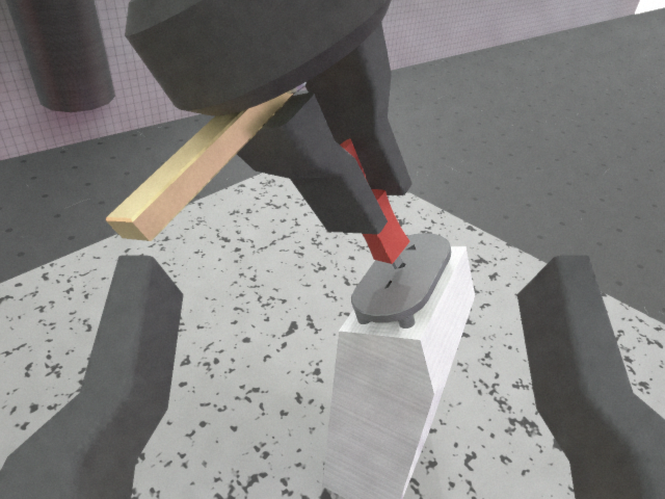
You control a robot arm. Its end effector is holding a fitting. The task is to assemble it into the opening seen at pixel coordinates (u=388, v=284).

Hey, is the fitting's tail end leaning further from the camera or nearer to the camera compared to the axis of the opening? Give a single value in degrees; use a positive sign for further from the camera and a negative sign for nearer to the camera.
-9
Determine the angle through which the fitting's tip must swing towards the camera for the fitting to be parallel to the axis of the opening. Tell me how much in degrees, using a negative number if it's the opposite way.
+9
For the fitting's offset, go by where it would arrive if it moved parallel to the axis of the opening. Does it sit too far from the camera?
Yes.
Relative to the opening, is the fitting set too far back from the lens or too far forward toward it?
Too far back from the lens, 8.0 mm.
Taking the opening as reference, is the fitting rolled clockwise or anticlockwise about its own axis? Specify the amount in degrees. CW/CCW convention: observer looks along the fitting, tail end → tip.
Unclear from this view: somewhere between 44 degrees clockwise and 12 degrees clockwise. A closer look or another angle would help.
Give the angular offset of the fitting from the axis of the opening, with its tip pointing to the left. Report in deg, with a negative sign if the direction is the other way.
-10
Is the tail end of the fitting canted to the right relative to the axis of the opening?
no
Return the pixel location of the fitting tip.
(399, 264)
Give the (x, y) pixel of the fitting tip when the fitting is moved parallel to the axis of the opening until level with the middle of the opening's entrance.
(400, 268)
